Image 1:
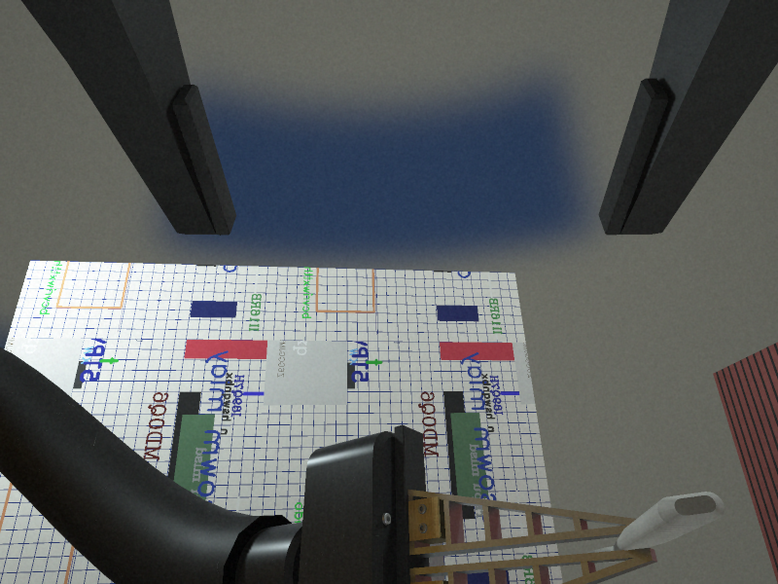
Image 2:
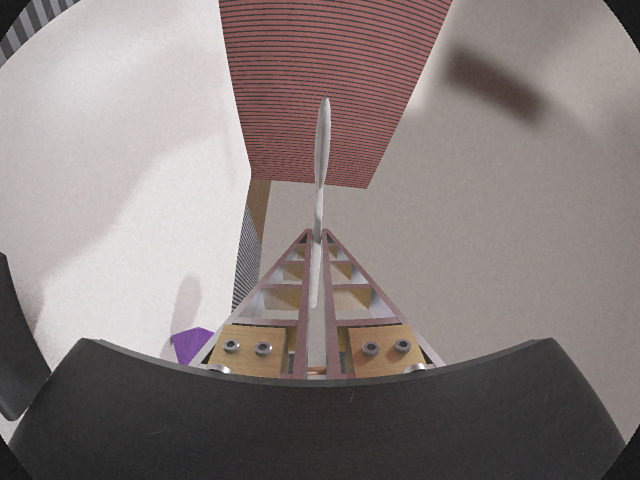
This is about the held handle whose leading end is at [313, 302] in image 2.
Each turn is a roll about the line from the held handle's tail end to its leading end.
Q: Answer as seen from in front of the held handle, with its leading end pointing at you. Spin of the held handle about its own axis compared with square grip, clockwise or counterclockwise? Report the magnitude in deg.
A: counterclockwise, 5°
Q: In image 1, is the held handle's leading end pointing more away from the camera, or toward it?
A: toward
